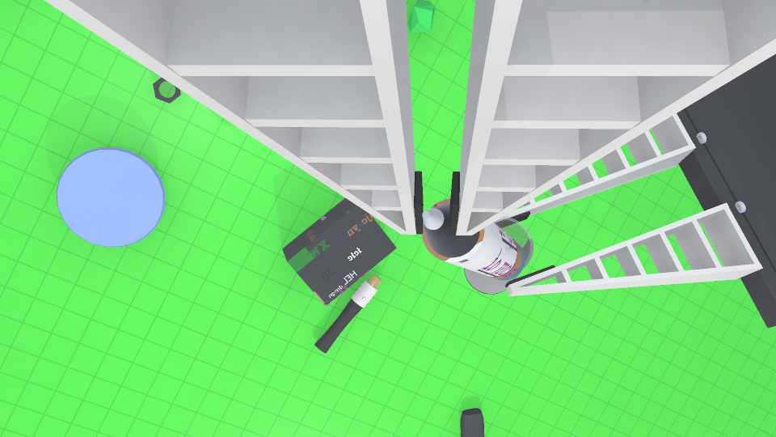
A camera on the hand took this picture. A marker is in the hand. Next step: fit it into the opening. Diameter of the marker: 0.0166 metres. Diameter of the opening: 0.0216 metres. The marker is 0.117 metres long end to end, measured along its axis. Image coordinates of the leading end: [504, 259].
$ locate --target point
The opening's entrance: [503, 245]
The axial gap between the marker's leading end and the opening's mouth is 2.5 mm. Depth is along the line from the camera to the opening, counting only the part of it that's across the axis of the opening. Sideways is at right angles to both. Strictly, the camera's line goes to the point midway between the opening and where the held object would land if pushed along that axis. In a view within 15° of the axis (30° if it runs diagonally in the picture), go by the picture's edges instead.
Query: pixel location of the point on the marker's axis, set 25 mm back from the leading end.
[493, 253]
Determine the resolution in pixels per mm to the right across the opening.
2.6
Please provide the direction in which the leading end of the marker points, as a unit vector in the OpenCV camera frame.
[0.32, 0.13, 0.94]
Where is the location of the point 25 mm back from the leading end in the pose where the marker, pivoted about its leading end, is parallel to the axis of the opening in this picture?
[514, 242]
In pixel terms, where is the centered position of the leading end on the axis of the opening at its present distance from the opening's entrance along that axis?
[504, 243]
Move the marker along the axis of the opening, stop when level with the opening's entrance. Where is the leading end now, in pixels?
[503, 260]
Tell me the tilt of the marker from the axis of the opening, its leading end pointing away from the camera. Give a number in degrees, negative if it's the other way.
16
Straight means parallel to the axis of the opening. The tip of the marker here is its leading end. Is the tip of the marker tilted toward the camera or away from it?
away
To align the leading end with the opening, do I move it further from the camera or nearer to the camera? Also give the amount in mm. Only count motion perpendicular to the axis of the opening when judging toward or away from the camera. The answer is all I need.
Further, 5.5 mm
